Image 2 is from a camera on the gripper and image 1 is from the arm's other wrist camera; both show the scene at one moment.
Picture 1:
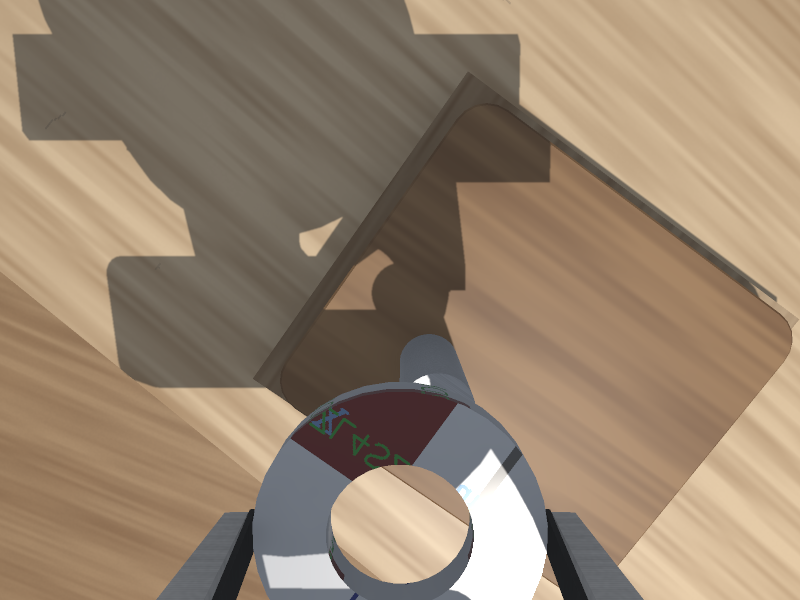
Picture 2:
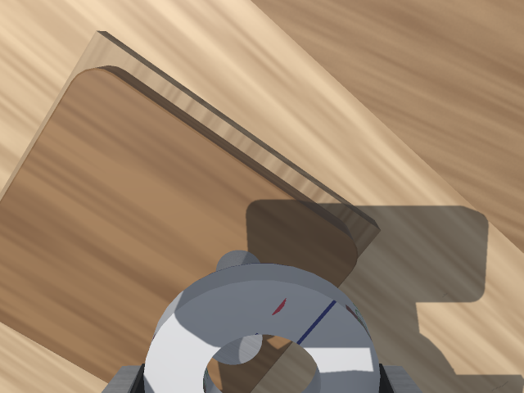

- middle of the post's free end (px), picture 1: [437, 410]
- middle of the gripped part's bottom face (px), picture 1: [400, 517]
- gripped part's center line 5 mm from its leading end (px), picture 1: [400, 530]
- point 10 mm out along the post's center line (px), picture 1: [440, 427]
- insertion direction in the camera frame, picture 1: [0.00, -0.14, 0.99]
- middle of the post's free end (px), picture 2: [232, 339]
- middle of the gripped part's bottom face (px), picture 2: [261, 361]
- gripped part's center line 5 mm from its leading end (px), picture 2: [261, 377]
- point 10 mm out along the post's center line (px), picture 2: [230, 362]
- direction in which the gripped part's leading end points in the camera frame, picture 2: [-0.01, -0.34, 0.94]
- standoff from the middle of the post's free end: 24.9 mm
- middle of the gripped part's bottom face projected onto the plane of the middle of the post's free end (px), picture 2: [261, 303]
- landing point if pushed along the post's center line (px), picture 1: [400, 460]

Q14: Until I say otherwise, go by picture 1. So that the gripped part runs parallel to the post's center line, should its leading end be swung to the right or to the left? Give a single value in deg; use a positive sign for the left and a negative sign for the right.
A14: 0

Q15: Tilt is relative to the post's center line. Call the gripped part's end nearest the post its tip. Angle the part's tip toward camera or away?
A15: toward

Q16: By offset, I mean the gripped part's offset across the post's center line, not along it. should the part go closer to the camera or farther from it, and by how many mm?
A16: closer to the camera, 9.8 mm

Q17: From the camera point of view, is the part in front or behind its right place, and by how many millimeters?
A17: Behind, 9.8 mm
